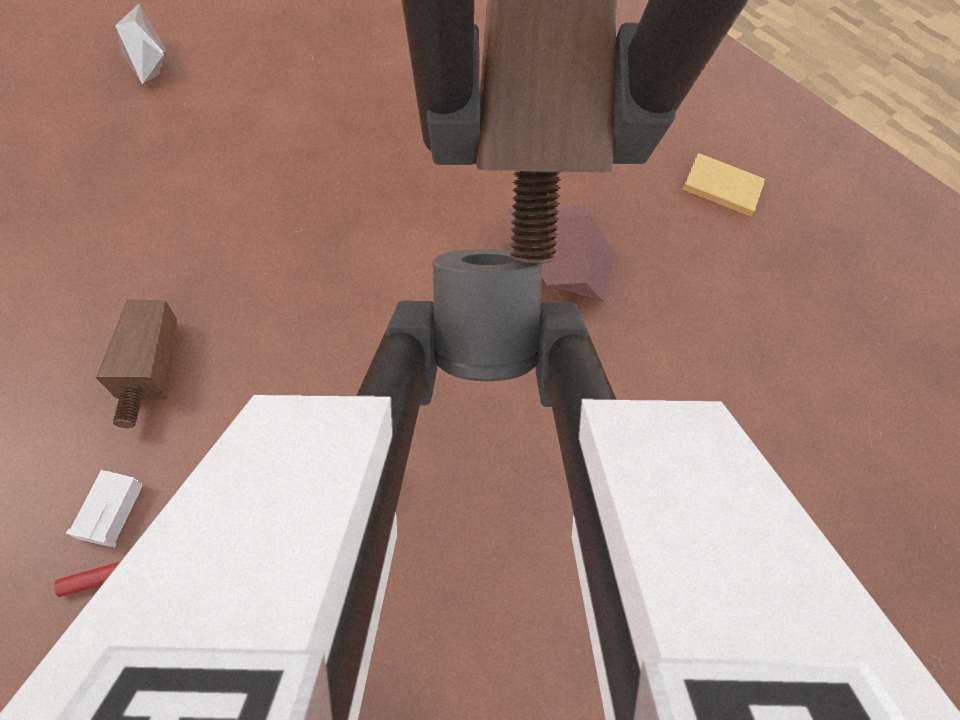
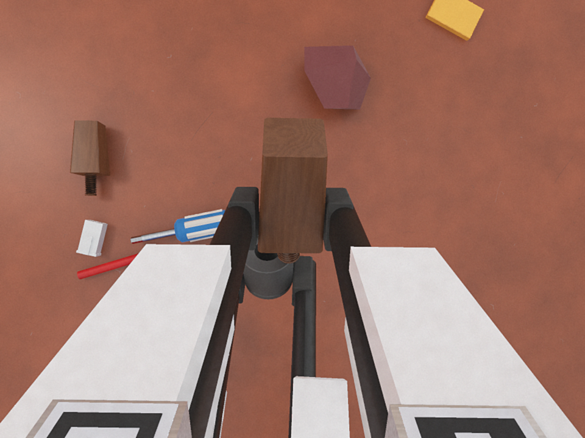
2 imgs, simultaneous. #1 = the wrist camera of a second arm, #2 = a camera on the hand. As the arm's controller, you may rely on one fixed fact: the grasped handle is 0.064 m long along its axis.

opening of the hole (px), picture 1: [487, 259]
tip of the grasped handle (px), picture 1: [532, 258]
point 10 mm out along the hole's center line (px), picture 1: [488, 212]
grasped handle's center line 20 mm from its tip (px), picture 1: [538, 160]
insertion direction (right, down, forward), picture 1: [0.00, 0.93, 0.36]
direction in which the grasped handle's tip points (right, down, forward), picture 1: [-0.02, 0.93, 0.36]
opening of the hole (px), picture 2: [267, 250]
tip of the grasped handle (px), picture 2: [288, 254]
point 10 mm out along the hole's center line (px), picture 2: [266, 236]
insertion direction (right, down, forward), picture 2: [-0.01, 0.65, 0.76]
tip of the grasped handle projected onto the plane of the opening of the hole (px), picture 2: [288, 255]
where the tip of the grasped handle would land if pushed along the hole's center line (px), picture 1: [532, 261]
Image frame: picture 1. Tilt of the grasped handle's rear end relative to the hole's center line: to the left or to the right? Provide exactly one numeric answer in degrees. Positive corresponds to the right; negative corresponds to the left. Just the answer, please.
1
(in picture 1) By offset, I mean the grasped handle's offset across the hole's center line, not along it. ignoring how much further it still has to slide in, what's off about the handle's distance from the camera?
it's too close
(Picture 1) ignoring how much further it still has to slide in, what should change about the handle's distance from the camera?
make it farther
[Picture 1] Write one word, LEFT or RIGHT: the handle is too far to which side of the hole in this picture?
RIGHT
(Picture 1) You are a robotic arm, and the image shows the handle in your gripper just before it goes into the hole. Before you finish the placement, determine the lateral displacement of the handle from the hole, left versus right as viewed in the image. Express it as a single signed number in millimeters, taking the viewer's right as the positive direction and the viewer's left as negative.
+10 mm
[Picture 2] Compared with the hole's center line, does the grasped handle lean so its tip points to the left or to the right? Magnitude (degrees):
1° left
